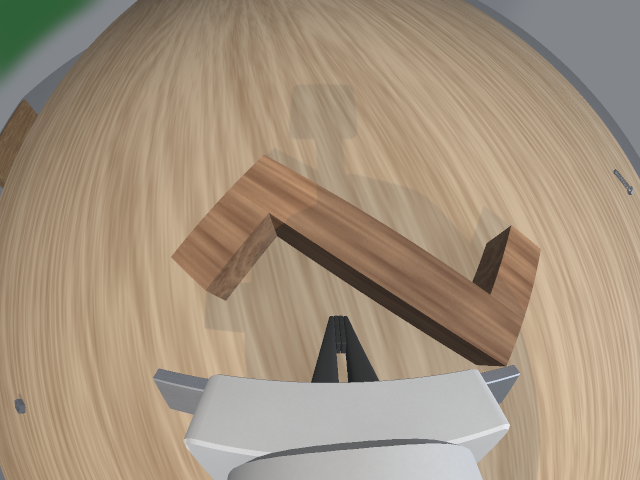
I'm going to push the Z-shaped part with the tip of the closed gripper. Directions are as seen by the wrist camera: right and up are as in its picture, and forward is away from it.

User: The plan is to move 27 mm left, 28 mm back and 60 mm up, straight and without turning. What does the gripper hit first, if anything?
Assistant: Nothing

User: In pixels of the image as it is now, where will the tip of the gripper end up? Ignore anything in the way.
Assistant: [273, 187]

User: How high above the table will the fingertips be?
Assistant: 53 mm
